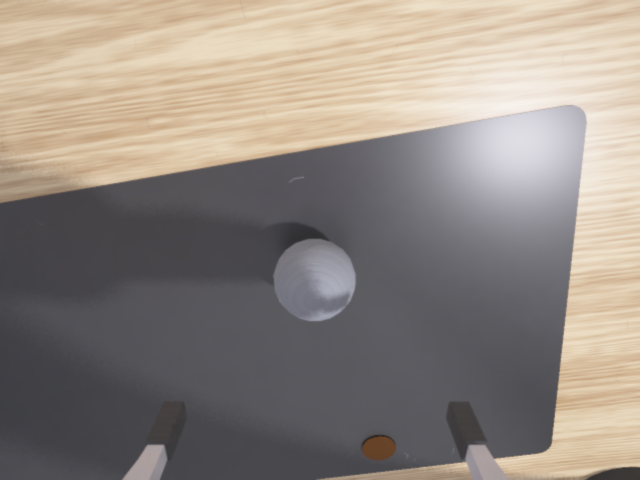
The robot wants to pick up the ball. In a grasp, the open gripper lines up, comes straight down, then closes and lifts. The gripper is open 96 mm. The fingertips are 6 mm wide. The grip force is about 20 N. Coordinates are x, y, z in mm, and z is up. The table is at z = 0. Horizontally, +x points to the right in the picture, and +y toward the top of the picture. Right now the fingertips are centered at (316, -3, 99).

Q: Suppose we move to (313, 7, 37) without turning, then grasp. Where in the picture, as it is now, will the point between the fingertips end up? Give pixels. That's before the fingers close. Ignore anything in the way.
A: (310, 295)

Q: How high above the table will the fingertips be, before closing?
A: 37 mm

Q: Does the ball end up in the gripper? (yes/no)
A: no

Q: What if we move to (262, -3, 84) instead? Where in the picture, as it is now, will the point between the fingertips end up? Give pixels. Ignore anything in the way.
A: (184, 378)

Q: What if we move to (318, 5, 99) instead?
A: (322, 394)
